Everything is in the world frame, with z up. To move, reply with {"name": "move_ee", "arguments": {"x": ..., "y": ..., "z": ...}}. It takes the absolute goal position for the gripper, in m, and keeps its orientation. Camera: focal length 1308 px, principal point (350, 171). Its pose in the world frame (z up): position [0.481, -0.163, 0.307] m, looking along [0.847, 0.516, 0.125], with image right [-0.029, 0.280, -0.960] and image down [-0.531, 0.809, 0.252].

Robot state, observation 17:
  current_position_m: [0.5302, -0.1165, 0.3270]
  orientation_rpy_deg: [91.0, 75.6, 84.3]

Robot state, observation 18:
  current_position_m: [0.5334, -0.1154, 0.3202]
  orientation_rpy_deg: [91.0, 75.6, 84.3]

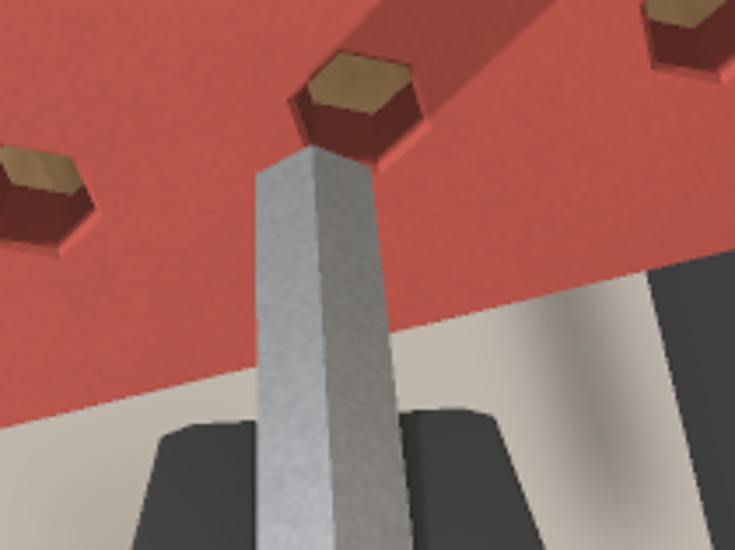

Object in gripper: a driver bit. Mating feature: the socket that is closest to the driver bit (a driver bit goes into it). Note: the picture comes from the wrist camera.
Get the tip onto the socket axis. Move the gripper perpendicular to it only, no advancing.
{"name": "move_ee", "arguments": {"x": 0.5334, "y": -0.1178, "z": 0.3163}}
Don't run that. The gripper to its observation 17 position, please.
{"name": "move_ee", "arguments": {"x": 0.5302, "y": -0.1165, "z": 0.3270}}
